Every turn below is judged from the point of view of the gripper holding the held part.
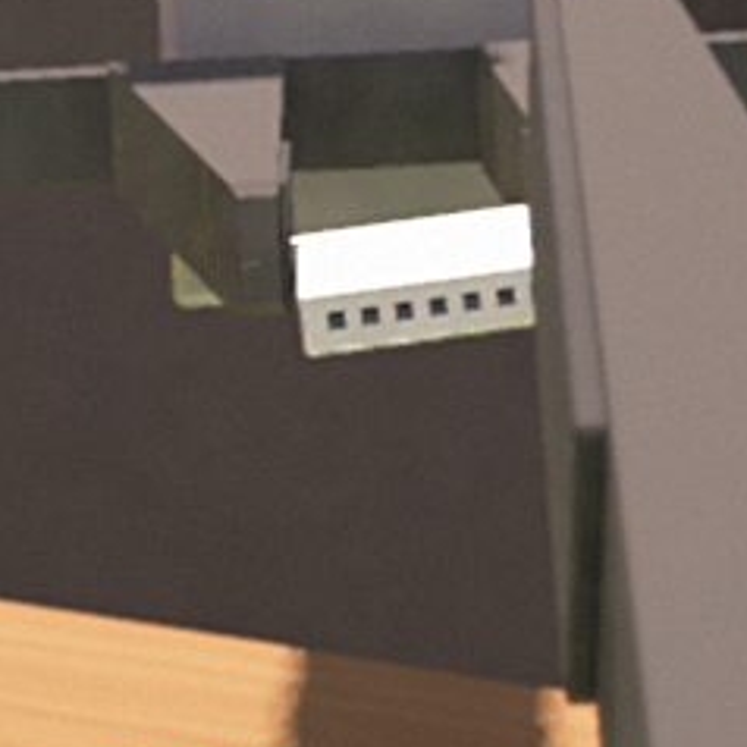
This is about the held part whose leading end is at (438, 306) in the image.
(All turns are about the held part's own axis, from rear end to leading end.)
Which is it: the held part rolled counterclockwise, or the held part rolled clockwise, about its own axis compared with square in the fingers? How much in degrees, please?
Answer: Clockwise, 5 degrees
